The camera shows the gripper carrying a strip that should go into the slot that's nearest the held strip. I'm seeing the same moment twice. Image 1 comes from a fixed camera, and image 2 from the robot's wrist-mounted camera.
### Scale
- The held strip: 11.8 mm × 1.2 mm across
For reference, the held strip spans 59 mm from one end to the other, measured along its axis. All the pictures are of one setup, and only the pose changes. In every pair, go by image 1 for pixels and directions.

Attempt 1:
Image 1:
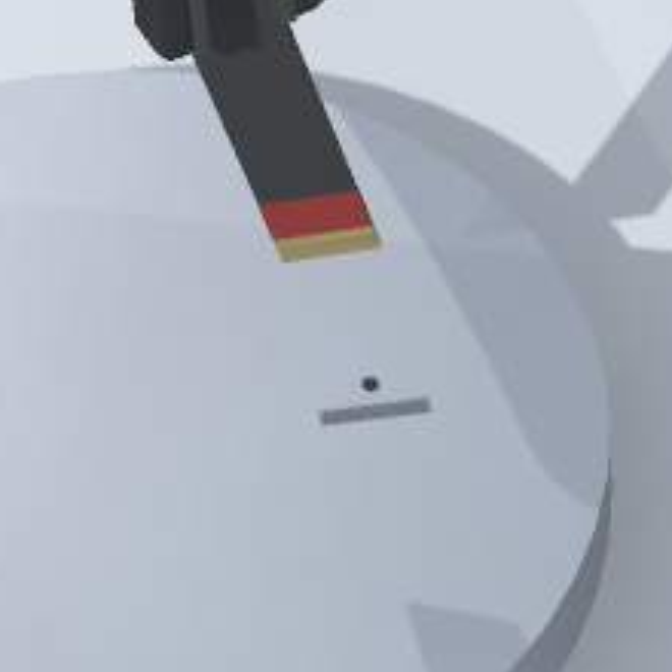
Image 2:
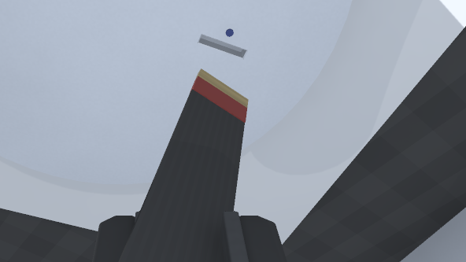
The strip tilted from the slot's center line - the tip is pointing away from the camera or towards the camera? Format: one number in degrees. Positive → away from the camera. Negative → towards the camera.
0
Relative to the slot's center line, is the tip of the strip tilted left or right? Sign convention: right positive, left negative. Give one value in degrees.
13
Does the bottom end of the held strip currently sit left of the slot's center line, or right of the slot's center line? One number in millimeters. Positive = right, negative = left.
-3.6
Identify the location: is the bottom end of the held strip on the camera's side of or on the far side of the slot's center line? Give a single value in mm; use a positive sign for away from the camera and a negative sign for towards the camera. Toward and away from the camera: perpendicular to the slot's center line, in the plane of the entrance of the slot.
1.6
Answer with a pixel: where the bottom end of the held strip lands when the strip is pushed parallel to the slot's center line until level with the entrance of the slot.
(344, 402)

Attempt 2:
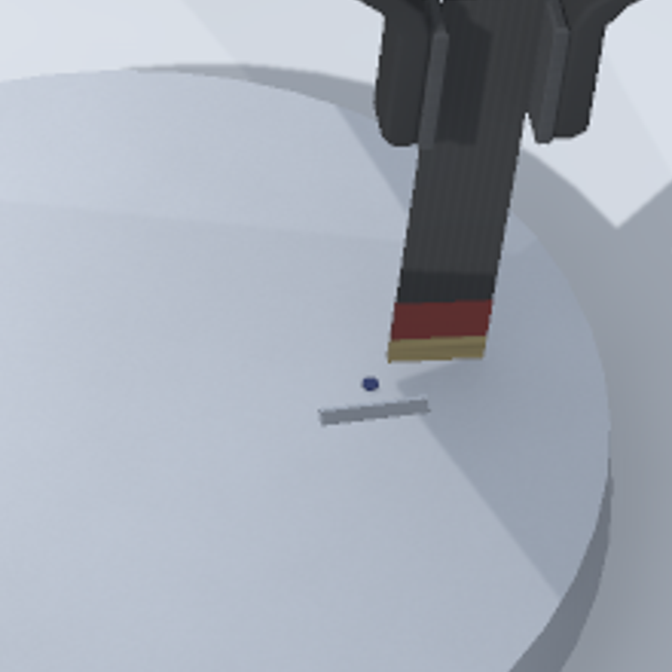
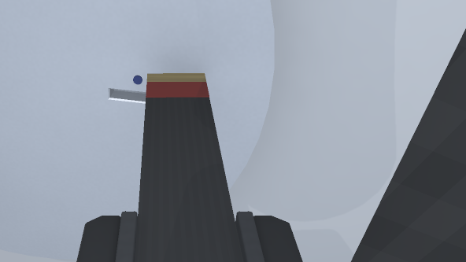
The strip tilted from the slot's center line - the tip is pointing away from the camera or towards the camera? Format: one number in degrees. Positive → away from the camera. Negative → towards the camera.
-1
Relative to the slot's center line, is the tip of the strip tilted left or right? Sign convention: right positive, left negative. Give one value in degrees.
-9
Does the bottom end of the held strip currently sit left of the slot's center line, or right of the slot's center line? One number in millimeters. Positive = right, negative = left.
7.7
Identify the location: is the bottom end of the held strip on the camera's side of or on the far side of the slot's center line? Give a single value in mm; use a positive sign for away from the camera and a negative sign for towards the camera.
7.1
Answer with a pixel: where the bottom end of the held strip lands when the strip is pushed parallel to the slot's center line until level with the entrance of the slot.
(435, 362)

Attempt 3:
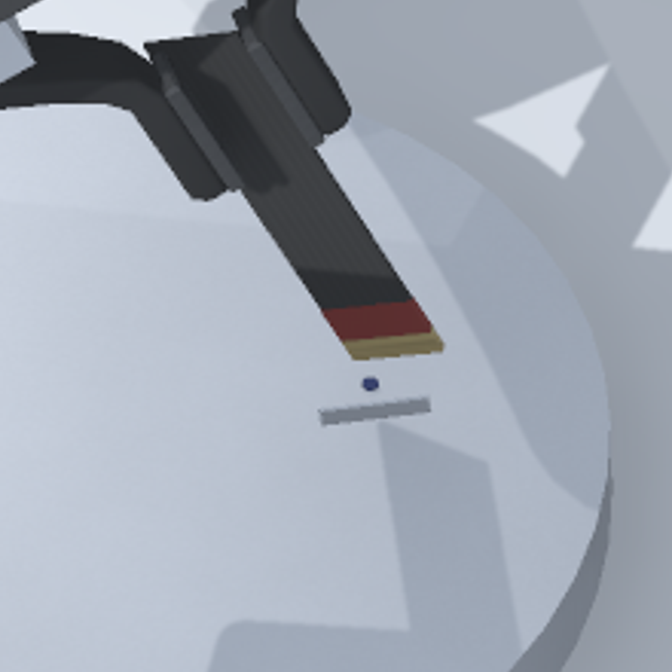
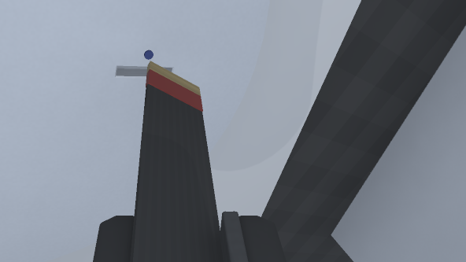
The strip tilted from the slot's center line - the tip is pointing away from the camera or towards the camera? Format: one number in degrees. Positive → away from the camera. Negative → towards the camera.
2
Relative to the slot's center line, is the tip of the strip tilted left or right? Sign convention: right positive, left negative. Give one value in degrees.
20
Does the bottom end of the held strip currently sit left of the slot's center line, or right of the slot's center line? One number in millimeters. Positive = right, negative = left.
3.4
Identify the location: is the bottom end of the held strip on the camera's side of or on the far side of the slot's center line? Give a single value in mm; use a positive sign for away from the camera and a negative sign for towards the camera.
2.8
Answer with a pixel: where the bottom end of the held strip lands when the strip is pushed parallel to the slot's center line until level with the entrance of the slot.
(401, 391)

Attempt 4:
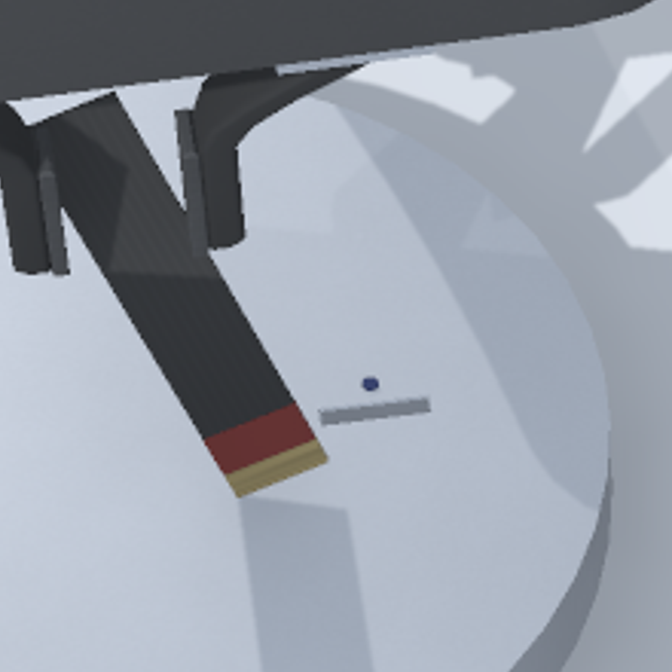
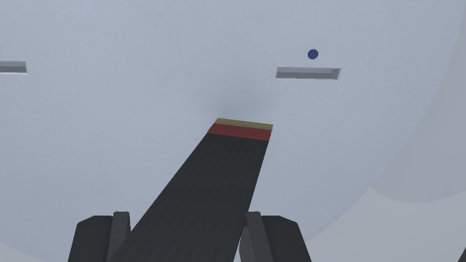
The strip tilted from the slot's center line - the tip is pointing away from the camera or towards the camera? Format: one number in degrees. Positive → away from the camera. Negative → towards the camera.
-8
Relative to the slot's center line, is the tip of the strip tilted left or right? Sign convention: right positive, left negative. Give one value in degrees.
20
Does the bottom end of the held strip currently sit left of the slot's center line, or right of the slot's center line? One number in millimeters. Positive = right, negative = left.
-11.6
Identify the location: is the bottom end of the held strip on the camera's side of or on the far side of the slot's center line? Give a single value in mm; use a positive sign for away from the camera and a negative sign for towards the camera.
-11.3
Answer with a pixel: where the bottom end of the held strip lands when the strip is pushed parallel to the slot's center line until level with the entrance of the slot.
(283, 489)
